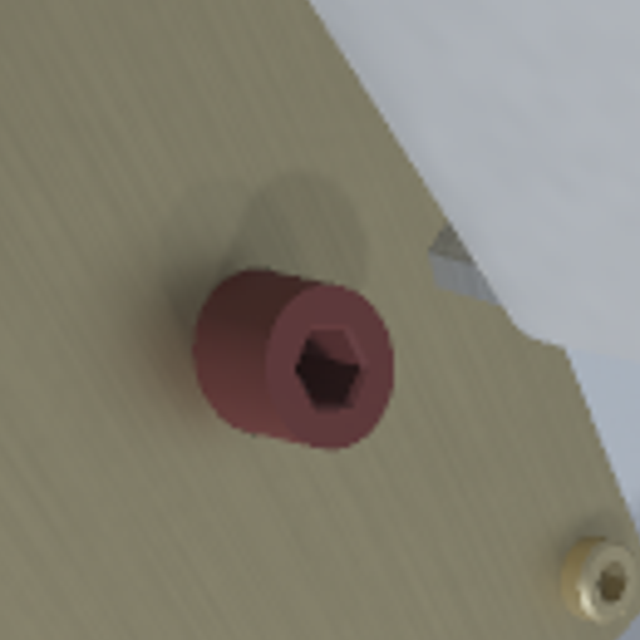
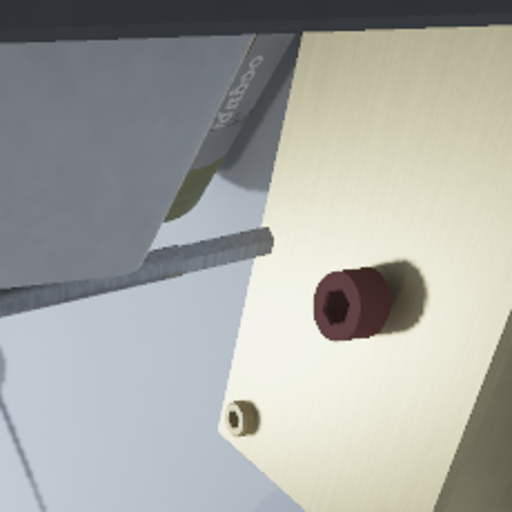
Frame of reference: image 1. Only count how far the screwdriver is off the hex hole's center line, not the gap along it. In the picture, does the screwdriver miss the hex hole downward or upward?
It misses upward in the picture.
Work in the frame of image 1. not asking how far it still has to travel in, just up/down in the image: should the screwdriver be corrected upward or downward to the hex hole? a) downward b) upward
a
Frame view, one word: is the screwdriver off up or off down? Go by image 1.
up
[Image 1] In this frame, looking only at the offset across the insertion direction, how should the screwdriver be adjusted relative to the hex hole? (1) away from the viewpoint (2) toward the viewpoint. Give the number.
1
